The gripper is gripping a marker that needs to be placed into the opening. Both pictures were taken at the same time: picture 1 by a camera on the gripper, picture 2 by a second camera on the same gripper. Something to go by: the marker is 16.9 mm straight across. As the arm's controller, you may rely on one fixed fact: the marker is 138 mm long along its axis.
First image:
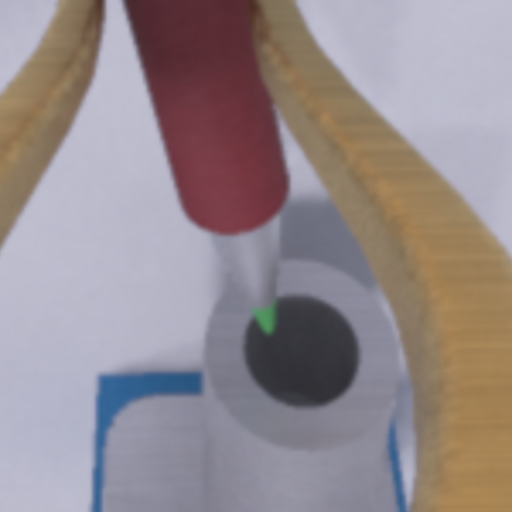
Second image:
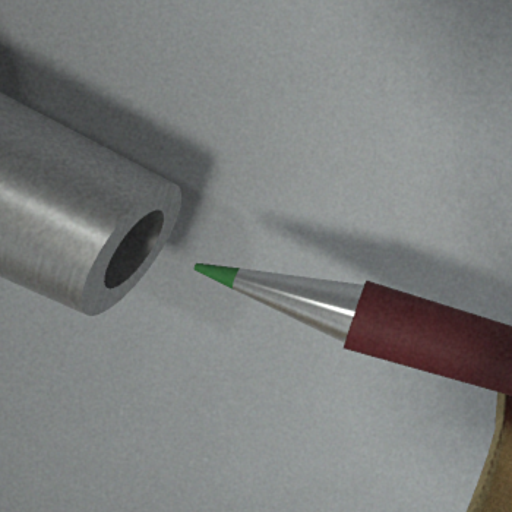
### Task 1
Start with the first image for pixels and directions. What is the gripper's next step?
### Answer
Swing the marker's rear end 11 degrees to the right and 2 degrees toward the viewer, pivoting on its leading end. Move the marker 6 mm to the right and 5 mm away from the viewer. Then slide it straight in.
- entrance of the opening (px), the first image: (301, 349)
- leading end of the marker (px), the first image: (268, 328)
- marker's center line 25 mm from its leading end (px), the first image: (244, 231)
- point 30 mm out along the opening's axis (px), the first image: (311, 249)
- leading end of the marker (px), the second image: (195, 266)
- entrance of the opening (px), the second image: (135, 249)
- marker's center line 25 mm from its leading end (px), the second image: (310, 300)
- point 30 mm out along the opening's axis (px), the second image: (263, 311)
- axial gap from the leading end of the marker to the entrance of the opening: 14 mm
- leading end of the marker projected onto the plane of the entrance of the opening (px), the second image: (131, 235)
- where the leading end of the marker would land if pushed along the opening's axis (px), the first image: (265, 371)
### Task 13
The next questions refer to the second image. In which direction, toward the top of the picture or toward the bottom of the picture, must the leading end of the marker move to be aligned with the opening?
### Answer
down
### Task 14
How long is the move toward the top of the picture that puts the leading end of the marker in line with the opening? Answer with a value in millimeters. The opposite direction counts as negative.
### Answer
-2
